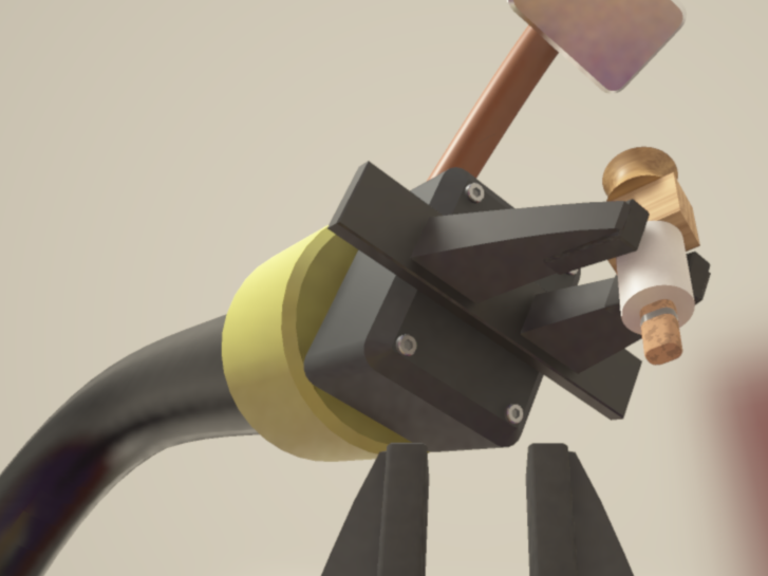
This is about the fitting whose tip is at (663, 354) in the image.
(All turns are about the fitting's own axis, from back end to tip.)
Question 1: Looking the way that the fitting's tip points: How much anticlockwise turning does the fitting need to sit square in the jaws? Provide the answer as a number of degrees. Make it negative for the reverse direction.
-17
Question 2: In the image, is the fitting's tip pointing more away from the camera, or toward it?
toward
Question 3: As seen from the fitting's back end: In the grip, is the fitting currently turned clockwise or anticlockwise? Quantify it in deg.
17° anticlockwise
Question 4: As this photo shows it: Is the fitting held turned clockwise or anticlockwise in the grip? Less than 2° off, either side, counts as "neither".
clockwise
